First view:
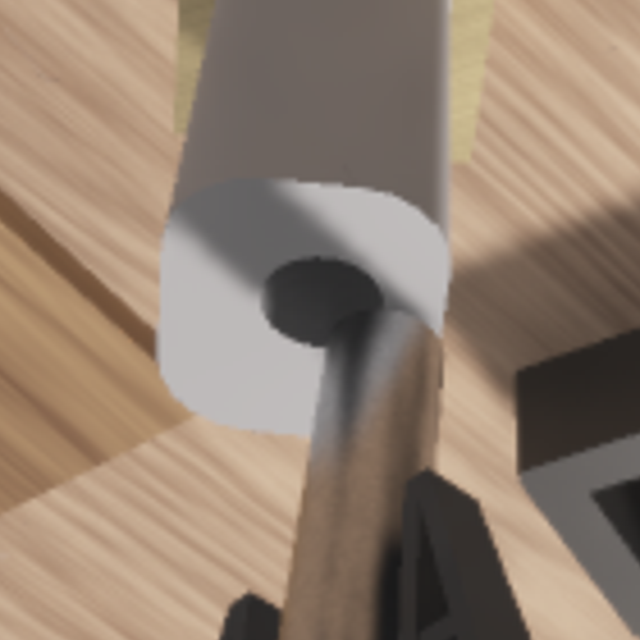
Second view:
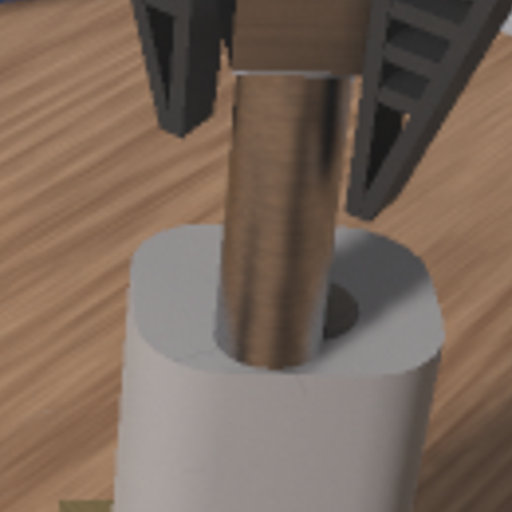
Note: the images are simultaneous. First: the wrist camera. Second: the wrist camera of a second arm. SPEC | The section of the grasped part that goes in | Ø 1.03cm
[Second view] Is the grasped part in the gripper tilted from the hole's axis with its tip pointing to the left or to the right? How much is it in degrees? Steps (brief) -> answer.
Tip at (267, 338)
30 mm back along its center line: (297, 54)
If it were straight, that would be at (301, 64)
The difference has a component of 5.7 px to the left
At about 11.53 px/mm, that's 5.7 / 11.53 = 0.5 mm
Its back end leans asin(0.5 / 30) = 1° that way, so its tip points to the right
So: Right, 1°
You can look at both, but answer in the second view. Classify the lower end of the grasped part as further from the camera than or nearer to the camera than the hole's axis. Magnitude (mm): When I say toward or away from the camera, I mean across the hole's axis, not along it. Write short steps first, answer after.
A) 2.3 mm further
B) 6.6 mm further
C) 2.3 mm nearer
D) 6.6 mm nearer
The second view: tip at (267, 338), hole at (304, 307)
The first view: tip at (385, 352), hole at (321, 303)
Let g be the gap along the axis, d the offset away from the second view's camera, and s the offset to the right in the second view
s ≈ -3.2 mm
In the second view it looks -3.4 mm out along the axis: 0.8 g + 0.59 d + 0.01 s = -3.4
In the first view it looks 5.9 mm across the axis (right is positive): -0.98 d + 0.19 s = 5.9
Solving: g = 0.7 mm, d = -6.6 mm
So: D
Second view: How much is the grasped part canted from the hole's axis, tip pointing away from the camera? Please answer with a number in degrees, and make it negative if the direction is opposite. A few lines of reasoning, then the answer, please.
If it were straight, the grasped part would be seen about 53° from end-on
It's seen about 56° from end-on
Its back end leans 56 - 53 = 3° further from the camera, so its tip points nearer to the camera
So: -3
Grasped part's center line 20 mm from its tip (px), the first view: (359, 565)
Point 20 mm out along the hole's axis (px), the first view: (301, 512)
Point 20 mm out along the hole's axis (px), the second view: (328, 134)
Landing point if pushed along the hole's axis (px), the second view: (266, 343)
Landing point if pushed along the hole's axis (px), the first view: (385, 345)
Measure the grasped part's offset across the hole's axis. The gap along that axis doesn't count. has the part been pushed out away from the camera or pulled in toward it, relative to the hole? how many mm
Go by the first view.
pushed out away from the camera, 4.5 mm
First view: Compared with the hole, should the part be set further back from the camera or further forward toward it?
Further forward
